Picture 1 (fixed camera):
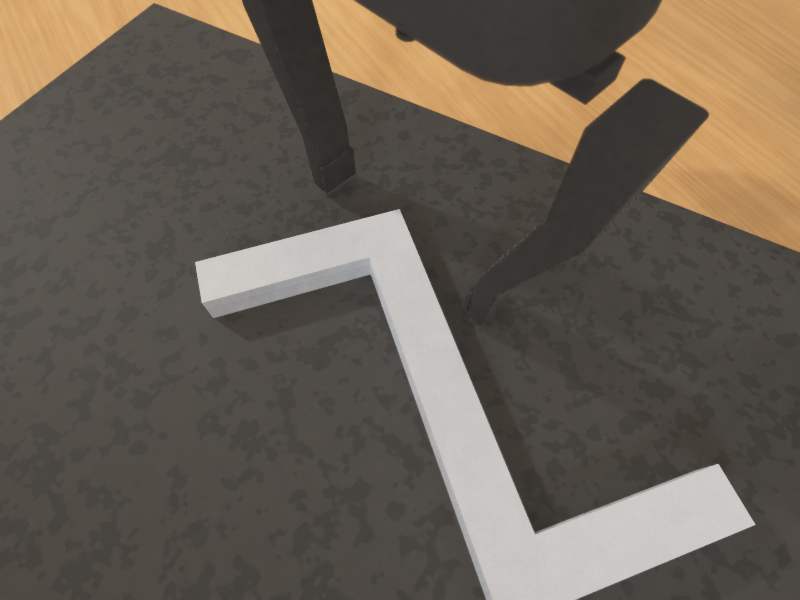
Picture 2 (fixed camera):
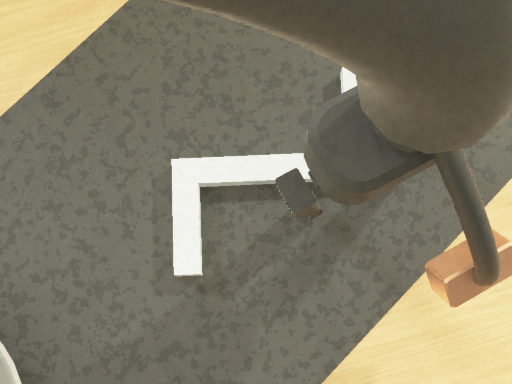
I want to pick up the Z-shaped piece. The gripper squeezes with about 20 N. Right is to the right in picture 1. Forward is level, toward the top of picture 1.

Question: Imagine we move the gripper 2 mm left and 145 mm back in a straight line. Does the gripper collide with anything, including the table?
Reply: Yes.
